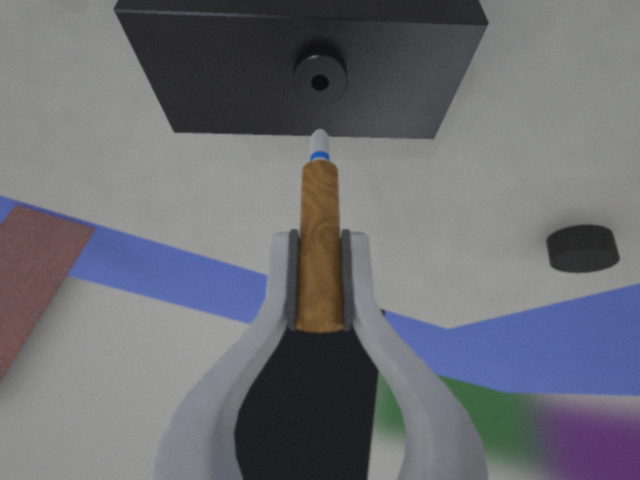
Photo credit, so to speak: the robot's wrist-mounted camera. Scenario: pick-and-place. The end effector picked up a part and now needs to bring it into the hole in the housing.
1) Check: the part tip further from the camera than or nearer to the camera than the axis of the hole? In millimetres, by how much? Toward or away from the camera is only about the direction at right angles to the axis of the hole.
3 mm further
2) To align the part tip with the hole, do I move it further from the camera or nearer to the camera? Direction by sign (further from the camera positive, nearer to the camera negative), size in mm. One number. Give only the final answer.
-3
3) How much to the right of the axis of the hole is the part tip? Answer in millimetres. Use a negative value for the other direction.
0
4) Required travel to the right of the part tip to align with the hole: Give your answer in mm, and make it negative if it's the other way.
0
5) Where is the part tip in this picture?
(319, 133)
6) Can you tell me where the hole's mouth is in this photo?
(320, 82)
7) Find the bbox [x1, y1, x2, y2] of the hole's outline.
[311, 74, 329, 90]
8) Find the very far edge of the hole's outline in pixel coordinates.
(320, 90)
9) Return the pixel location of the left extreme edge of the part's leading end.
(314, 133)
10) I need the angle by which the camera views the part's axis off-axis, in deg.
43
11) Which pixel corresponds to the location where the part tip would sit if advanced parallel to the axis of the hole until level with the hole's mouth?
(319, 91)
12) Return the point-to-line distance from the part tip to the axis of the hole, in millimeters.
3
